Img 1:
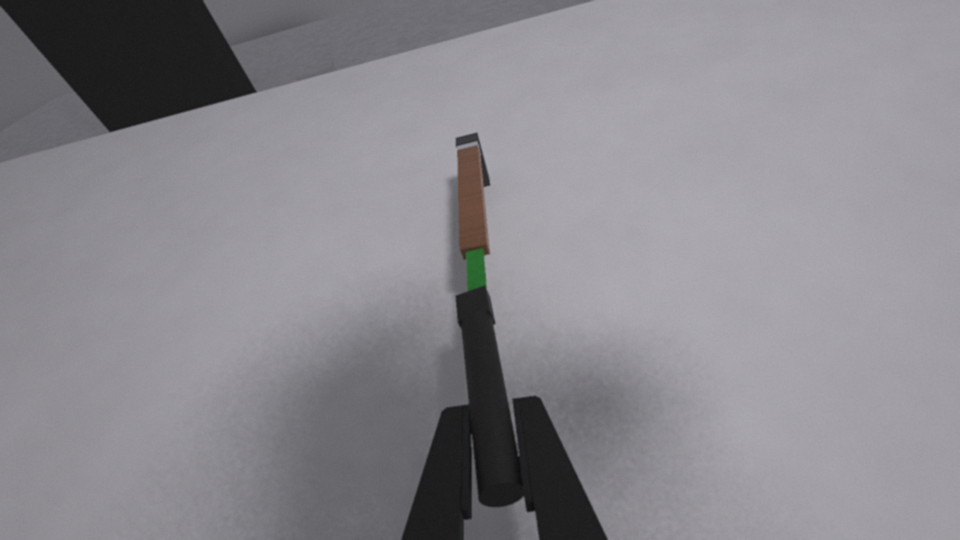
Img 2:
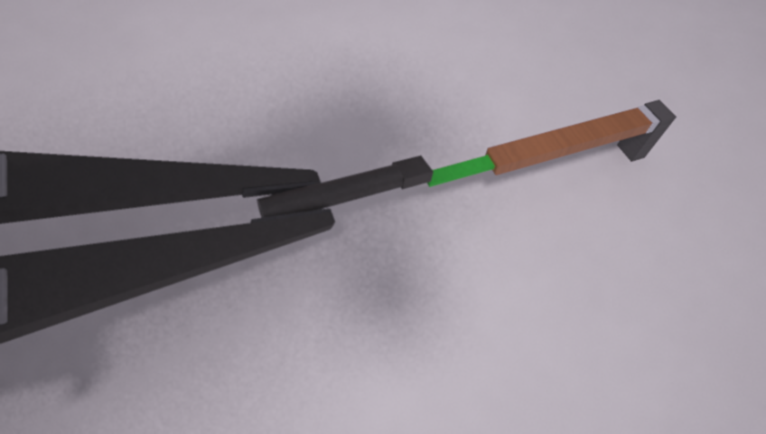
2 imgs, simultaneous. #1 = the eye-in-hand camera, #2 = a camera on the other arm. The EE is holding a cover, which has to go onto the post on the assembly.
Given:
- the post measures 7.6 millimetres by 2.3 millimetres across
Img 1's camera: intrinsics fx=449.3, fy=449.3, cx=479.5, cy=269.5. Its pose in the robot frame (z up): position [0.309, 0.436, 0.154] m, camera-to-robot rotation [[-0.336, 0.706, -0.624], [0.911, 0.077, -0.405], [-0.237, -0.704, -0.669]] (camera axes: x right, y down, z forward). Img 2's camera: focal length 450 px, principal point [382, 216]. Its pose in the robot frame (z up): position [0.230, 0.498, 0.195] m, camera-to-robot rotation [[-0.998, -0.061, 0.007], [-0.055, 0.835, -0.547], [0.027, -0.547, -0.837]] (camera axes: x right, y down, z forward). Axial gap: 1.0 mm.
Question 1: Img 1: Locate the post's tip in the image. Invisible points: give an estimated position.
[478, 310]

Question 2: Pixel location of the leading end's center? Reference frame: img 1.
[472, 296]

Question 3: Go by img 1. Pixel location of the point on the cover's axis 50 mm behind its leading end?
[488, 405]

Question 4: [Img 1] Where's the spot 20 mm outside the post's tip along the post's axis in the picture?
[481, 352]

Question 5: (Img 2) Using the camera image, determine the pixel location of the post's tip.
[426, 179]

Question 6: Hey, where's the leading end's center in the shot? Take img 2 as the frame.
[426, 168]

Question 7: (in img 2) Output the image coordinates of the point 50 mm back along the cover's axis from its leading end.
[322, 195]

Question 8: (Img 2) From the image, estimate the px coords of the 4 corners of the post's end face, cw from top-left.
[423, 172], [429, 184], [429, 187], [422, 175]

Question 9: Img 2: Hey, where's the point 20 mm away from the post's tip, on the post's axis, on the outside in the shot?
[386, 190]

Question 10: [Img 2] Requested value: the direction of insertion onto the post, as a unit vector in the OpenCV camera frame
[0.94, -0.27, 0.21]

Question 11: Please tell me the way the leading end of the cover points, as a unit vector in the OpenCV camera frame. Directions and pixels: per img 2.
[0.89, -0.26, 0.36]

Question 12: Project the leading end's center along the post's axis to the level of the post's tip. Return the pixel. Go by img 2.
[428, 167]

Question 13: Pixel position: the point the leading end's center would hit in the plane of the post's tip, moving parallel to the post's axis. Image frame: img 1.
[472, 294]

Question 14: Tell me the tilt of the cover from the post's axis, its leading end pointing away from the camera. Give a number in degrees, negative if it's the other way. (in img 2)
9

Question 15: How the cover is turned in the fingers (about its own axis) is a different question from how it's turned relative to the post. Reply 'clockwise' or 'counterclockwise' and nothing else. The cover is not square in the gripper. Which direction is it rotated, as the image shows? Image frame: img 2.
counterclockwise

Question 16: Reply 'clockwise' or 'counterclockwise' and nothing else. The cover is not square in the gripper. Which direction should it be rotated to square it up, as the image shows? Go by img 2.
clockwise

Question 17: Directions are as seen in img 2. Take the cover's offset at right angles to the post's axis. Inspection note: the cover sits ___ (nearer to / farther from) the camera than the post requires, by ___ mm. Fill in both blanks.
Nearer to, 7.3 mm

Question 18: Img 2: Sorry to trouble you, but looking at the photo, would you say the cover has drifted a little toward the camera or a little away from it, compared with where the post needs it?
toward

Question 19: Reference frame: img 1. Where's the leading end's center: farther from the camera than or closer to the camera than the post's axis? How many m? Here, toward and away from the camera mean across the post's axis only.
Closer, 0.0088 m

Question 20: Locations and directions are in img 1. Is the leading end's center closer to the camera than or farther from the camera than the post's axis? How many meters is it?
Closer, 0.0088 m
